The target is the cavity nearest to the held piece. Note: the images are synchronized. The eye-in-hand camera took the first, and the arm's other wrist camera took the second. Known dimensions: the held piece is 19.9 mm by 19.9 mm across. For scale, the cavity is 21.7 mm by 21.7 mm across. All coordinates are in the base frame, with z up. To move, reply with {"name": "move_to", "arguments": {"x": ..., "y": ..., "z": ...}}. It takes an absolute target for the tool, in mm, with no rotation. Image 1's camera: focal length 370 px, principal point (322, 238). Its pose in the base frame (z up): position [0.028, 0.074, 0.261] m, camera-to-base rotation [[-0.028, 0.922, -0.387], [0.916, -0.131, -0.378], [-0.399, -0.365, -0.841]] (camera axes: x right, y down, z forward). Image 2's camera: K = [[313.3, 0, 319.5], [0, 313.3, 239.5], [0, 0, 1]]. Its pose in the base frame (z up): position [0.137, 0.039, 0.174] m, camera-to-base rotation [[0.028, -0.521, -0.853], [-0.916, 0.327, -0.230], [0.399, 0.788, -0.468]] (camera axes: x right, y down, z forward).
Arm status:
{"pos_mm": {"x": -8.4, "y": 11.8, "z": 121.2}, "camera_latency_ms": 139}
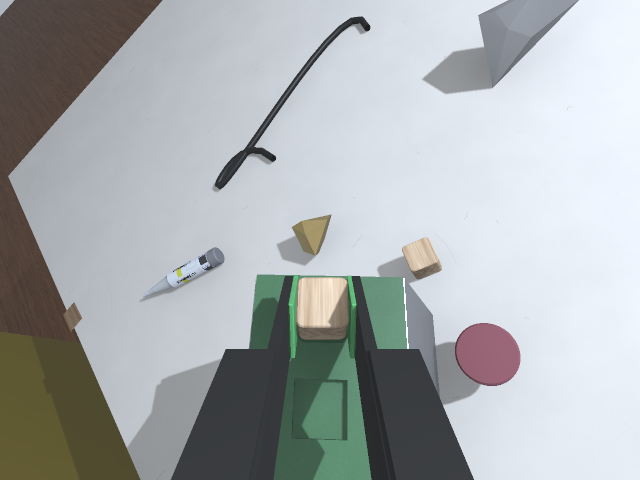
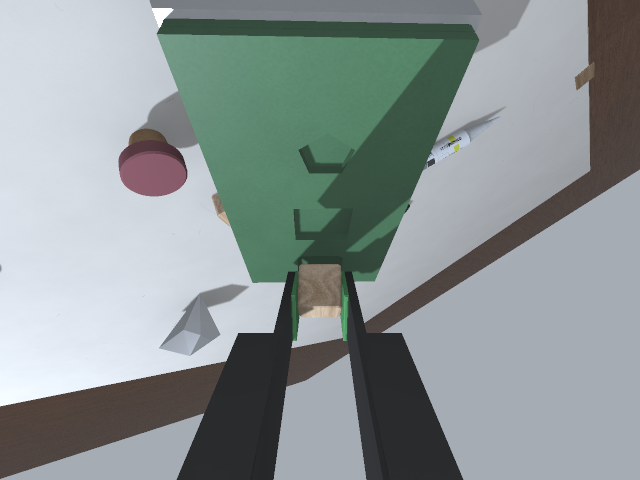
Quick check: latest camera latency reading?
139 ms
